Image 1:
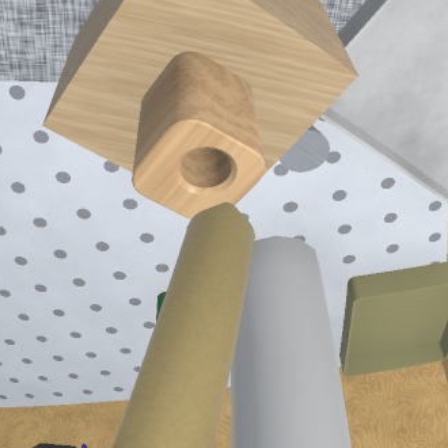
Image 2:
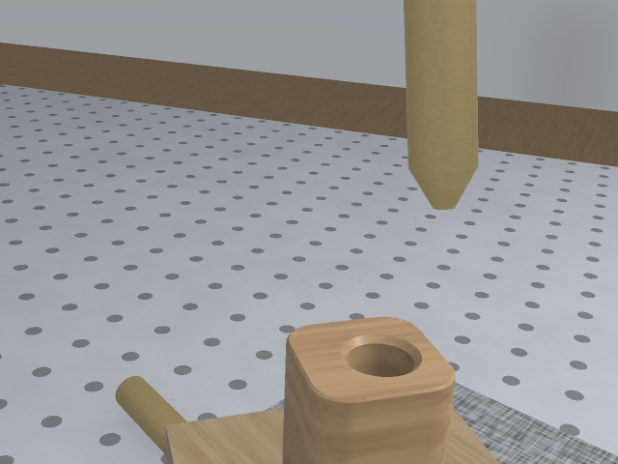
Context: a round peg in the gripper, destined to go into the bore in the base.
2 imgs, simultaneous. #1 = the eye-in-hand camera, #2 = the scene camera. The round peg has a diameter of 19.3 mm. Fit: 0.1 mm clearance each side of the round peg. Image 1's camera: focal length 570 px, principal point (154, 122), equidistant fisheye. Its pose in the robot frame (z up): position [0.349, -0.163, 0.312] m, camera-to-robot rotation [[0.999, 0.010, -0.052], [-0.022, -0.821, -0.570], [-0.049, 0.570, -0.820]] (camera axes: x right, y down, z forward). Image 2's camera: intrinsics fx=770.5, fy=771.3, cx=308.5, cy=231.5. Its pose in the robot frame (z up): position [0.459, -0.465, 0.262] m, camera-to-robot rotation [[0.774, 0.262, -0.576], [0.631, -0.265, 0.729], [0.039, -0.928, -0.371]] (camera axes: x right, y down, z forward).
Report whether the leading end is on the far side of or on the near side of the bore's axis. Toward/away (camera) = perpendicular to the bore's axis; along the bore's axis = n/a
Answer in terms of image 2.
far side
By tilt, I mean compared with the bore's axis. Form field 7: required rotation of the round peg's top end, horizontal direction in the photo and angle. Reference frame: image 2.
Right, 7°
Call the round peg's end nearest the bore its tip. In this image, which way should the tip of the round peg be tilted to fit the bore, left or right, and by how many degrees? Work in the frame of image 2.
Left, 7 degrees
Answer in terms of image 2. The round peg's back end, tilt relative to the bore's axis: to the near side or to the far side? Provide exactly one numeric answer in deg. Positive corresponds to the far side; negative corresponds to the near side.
+11
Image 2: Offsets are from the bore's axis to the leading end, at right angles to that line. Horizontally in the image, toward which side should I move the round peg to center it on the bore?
The left.
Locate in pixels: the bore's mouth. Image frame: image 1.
(205, 171)
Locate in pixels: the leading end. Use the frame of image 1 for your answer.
(227, 210)
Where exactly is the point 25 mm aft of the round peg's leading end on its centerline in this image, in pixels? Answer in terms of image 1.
(213, 266)
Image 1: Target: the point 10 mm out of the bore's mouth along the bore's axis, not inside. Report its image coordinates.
(206, 189)
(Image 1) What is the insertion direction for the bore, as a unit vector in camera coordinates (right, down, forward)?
[0.05, -0.57, 0.82]
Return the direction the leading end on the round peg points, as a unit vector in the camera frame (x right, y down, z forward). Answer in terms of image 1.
[0.25, -0.47, 0.85]
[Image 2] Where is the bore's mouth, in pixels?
(380, 354)
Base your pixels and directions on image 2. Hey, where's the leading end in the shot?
(443, 208)
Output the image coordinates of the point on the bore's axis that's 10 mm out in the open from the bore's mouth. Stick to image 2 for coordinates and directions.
(383, 323)
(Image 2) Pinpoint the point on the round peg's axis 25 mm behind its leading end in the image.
(442, 118)
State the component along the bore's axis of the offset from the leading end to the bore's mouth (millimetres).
41.0
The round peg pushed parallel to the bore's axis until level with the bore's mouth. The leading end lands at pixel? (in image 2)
(429, 336)
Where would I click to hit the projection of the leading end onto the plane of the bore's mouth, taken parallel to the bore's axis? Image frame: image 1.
(221, 130)
